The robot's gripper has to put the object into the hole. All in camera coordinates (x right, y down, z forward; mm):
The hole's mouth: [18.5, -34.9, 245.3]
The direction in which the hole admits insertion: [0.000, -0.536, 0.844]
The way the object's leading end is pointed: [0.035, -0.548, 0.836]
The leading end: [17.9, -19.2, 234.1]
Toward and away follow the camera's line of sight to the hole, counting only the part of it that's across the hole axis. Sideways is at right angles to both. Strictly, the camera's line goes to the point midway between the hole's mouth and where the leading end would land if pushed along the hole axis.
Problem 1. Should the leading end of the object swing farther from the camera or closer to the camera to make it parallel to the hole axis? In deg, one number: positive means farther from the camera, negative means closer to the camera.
0.5
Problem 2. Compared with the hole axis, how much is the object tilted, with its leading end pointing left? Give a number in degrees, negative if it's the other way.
-2.1
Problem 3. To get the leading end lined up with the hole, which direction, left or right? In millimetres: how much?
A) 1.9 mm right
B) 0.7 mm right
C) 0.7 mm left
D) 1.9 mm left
A
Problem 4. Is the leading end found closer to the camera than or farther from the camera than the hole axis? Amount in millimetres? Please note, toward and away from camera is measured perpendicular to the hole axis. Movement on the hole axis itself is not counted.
7.0 mm farther
